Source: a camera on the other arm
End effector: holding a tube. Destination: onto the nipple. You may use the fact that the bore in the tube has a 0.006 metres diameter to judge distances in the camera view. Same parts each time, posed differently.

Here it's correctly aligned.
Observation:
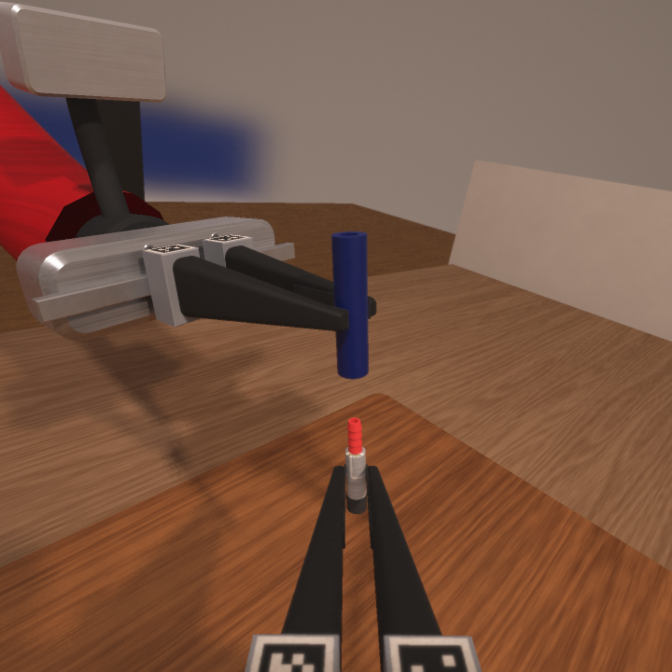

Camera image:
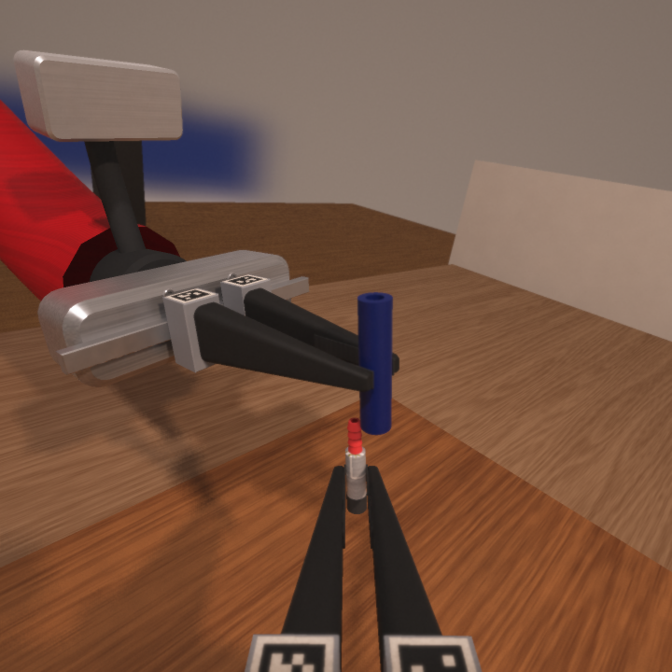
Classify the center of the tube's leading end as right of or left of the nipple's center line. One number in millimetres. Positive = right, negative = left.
+7.7
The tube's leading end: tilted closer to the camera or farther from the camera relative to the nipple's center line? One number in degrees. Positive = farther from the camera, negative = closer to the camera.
0.0
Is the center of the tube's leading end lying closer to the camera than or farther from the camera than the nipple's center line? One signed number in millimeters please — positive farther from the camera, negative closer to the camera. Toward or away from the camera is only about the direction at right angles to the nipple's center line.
-5.7
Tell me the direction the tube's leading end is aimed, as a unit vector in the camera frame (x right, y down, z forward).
[0.04, 0.92, 0.38]

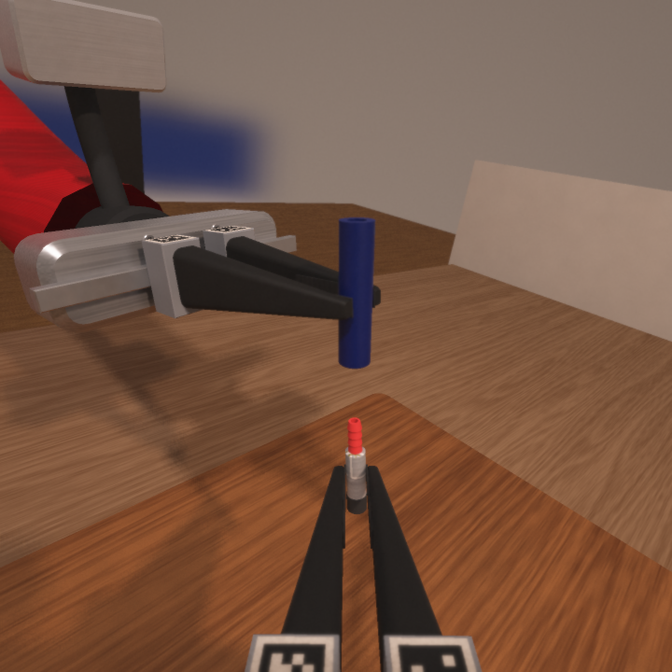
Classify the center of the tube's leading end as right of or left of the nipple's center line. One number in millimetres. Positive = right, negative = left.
+0.6
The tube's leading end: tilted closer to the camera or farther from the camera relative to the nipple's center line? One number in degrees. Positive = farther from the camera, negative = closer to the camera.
+0.7
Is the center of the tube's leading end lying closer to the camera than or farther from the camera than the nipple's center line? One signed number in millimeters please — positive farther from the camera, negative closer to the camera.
-1.1
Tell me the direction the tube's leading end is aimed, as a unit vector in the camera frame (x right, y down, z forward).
[0.00, 0.92, 0.39]

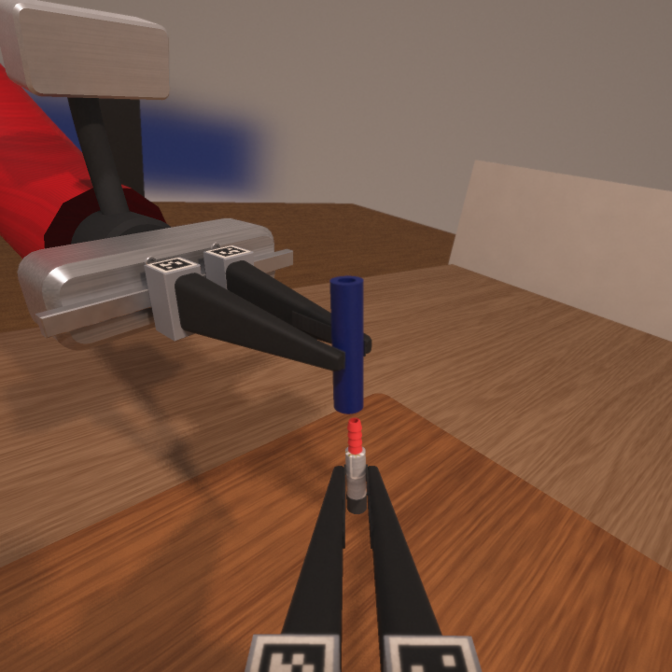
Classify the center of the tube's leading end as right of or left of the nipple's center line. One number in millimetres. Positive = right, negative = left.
-2.0
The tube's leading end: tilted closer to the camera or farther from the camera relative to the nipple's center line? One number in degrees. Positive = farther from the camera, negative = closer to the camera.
+0.3
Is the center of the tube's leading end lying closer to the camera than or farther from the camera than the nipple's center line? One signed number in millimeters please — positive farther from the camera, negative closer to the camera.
+1.7
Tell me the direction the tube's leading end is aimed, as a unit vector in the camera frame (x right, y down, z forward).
[0.02, 0.92, 0.39]

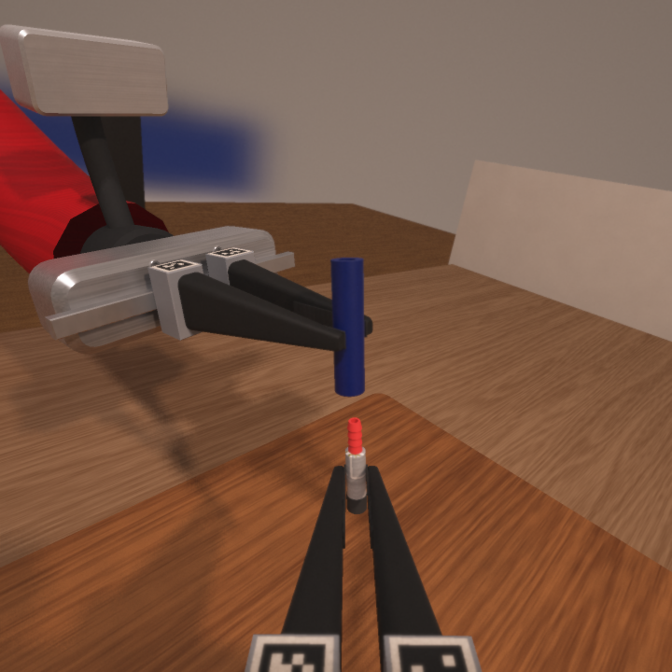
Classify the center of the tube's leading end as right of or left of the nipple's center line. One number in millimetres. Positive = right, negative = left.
-1.4
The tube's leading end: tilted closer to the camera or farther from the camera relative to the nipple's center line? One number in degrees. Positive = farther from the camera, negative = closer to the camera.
-5.6
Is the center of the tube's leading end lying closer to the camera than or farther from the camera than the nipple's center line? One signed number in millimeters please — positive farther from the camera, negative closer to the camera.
+3.2
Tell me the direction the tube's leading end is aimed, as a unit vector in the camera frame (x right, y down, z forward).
[0.03, 0.96, 0.29]

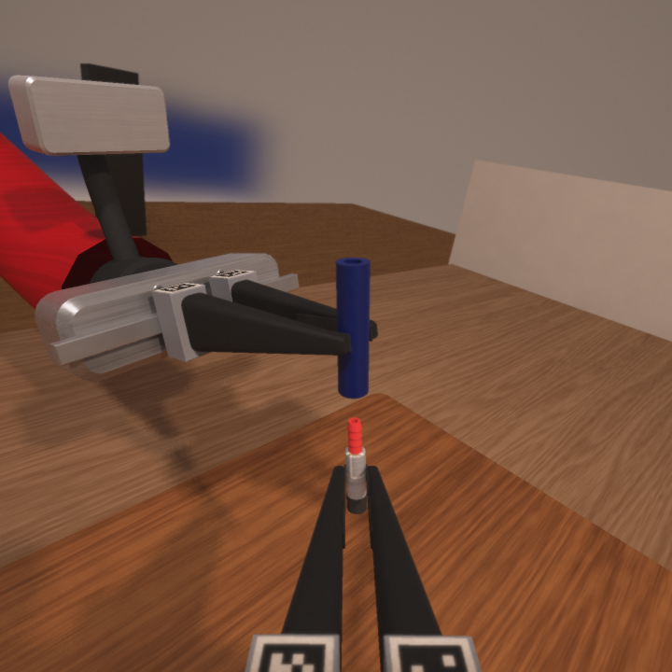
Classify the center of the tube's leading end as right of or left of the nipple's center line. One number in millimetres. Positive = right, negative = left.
-0.1
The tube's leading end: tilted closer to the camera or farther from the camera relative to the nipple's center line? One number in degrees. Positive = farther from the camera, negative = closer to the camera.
+1.4
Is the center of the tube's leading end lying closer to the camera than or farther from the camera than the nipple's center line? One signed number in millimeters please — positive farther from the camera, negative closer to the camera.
+1.8
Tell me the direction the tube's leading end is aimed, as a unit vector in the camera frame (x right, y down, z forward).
[0.02, 0.91, 0.40]

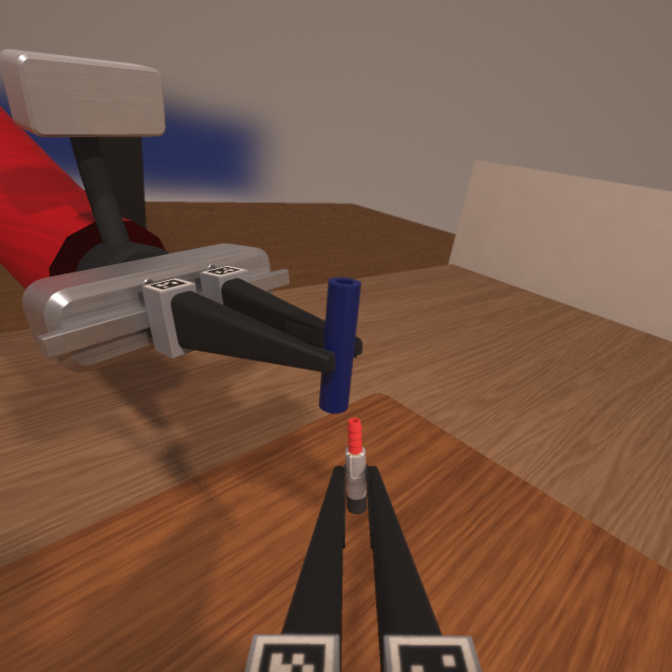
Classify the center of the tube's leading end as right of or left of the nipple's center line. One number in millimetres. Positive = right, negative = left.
-7.6
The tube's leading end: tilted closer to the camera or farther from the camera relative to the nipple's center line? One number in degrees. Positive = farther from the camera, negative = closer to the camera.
0.0
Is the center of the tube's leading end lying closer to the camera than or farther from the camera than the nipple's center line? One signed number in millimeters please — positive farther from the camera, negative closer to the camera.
+3.3
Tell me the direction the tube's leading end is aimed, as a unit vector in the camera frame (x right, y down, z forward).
[-0.08, 0.92, 0.38]

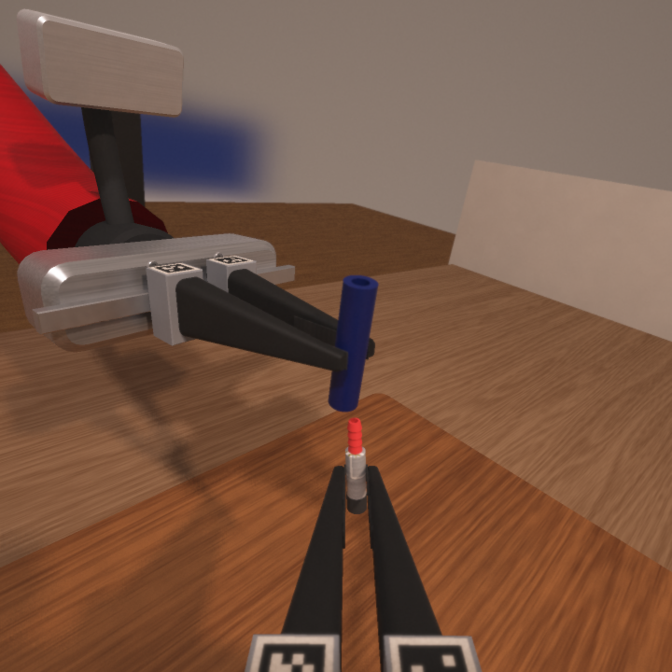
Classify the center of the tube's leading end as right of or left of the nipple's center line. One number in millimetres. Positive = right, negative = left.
-4.0
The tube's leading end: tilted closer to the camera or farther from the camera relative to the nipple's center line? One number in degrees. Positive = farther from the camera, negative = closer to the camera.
+7.5
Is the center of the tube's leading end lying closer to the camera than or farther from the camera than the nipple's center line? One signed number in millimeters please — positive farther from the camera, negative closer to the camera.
+1.2
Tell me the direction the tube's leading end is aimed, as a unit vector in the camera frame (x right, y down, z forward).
[-0.11, 0.86, 0.50]
